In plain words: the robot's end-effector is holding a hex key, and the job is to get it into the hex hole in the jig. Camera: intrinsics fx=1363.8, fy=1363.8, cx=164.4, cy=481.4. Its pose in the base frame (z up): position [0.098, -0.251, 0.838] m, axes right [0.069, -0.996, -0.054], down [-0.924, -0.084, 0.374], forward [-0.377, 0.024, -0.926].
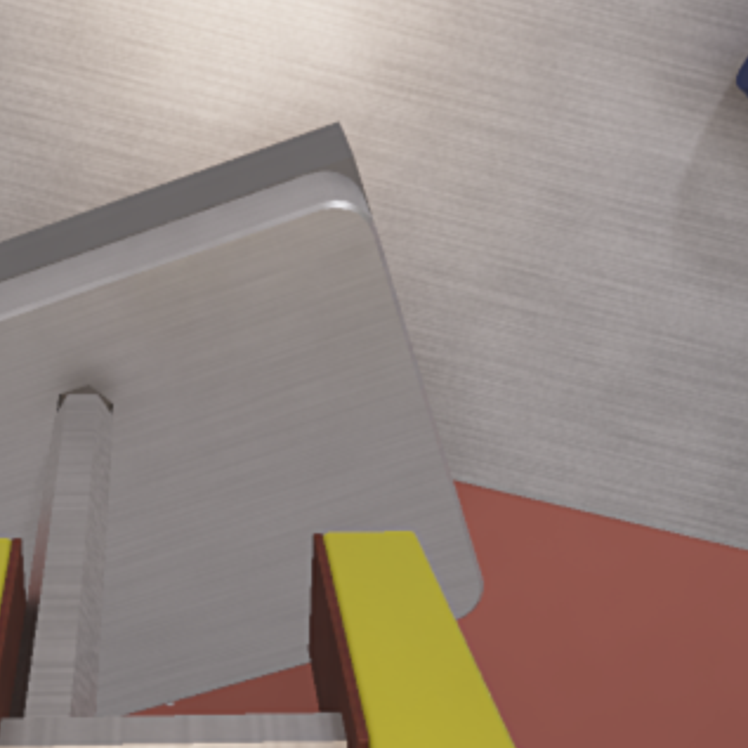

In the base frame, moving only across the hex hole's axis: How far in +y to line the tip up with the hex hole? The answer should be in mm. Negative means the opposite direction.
0.2
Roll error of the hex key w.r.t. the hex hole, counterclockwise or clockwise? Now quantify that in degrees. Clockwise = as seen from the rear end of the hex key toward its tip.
Clockwise, 19 deg
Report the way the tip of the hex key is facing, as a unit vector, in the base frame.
[0.09, 0.07, -0.99]
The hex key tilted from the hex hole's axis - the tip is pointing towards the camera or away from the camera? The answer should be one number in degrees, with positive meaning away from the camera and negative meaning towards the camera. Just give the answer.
1
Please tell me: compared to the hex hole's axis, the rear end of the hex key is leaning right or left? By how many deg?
Right, 1 deg
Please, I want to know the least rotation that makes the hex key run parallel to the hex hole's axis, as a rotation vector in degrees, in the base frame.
[-1, -1, 0]
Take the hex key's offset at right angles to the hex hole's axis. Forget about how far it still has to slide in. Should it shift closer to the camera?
No
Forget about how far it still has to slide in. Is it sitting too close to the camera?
Yes
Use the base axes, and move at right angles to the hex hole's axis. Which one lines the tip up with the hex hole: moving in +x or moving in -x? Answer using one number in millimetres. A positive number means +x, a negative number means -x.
-1.2
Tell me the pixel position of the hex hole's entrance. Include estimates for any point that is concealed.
[84, 413]
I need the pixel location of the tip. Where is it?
[83, 416]
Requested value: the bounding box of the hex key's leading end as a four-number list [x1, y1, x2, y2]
[60, 395, 107, 436]
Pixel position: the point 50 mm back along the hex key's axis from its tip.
[62, 617]
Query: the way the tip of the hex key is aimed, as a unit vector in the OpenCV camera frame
[-0.01, -0.46, 0.89]
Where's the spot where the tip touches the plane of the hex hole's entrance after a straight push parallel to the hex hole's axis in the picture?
[85, 405]
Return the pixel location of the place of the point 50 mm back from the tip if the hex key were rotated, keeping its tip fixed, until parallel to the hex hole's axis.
[49, 621]
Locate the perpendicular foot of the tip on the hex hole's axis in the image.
[82, 424]
